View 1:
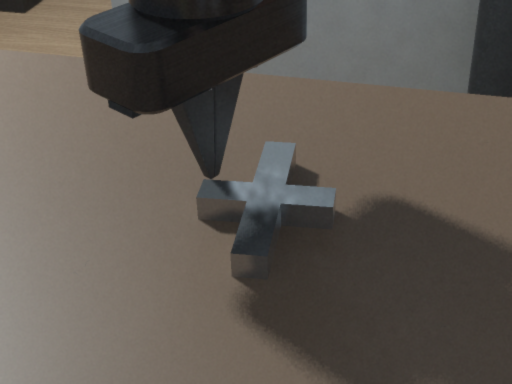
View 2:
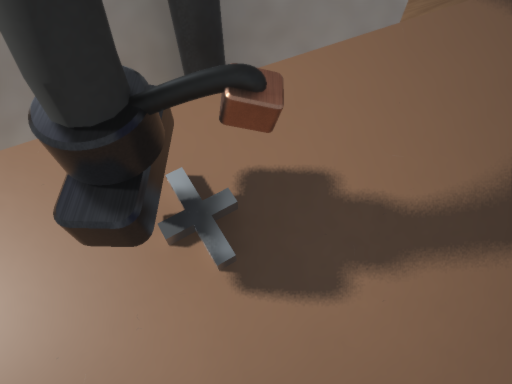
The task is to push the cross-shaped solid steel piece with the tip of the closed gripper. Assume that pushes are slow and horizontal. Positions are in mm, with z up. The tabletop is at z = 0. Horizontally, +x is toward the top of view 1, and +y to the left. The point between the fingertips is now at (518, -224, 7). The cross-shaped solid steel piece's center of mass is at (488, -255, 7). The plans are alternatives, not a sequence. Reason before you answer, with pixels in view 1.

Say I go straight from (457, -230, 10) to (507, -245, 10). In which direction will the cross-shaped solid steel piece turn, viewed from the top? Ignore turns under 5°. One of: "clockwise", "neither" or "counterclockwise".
Center of mass: (266, 203)
Path: (218, 236) to (247, 181)
Looking along the push, its line passes 15 mm left of the center of mass.
Pushing on the left turns it clockwise.
Answer: clockwise

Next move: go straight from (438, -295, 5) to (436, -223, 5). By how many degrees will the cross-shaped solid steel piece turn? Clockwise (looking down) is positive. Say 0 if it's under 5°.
Center of mass: (266, 203)
Path: (348, 263) to (203, 270)
Looking along the push, its line passes 51 mm left of the center of mass.
Pushing on the left turns it clockwise.
Answer: 27

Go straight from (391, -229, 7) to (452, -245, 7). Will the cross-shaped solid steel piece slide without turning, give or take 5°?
Center of mass: (266, 203)
Path: (211, 330) to (248, 245)
The line of the push goes through the center of mass.
That leaves almost no lever to turn it.
Answer: Yes
